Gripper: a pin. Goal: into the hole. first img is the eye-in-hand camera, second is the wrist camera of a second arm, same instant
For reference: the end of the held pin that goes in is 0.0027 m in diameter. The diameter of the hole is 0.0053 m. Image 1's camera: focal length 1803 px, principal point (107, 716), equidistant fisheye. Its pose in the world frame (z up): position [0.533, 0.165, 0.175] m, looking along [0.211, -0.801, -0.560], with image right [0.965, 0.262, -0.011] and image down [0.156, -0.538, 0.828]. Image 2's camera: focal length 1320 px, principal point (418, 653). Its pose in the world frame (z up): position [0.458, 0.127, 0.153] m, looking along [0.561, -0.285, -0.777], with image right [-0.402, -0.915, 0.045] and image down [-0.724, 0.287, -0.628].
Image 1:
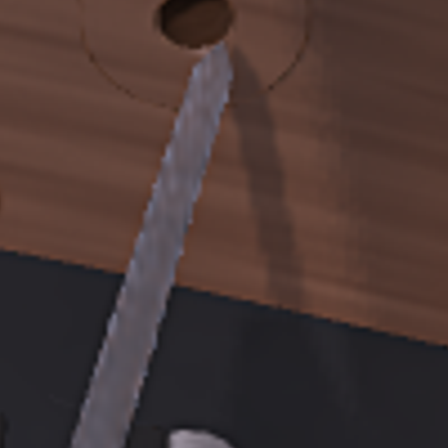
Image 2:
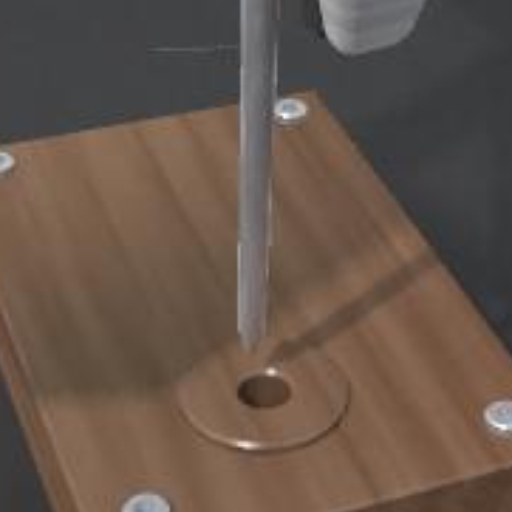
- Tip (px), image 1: (222, 43)
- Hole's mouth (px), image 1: (195, 21)
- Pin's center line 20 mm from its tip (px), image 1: (170, 208)
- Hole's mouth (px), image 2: (264, 388)
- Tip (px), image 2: (250, 355)
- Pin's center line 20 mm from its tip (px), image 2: (255, 197)
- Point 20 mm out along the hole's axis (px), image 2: (254, 209)
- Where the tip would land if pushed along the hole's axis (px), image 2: (252, 379)
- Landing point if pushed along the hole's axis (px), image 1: (221, 19)
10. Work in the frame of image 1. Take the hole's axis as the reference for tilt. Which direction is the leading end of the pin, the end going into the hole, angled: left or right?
right
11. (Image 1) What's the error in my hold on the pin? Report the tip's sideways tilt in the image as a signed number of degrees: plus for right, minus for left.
11°
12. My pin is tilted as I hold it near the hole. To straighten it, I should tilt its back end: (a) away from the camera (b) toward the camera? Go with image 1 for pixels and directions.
a
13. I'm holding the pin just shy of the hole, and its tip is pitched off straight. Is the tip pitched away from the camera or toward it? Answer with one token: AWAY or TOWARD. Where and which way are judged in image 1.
AWAY
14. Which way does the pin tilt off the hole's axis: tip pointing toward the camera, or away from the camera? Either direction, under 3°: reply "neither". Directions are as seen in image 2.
Away
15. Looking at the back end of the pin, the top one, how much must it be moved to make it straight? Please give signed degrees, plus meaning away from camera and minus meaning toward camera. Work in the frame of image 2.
+11°
